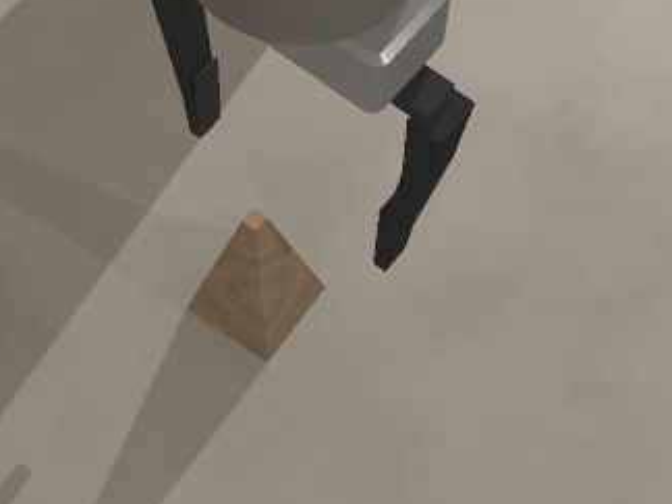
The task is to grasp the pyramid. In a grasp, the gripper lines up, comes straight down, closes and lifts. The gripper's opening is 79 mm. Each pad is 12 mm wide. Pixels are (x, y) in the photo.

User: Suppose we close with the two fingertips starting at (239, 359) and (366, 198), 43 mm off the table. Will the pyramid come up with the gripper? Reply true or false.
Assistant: false
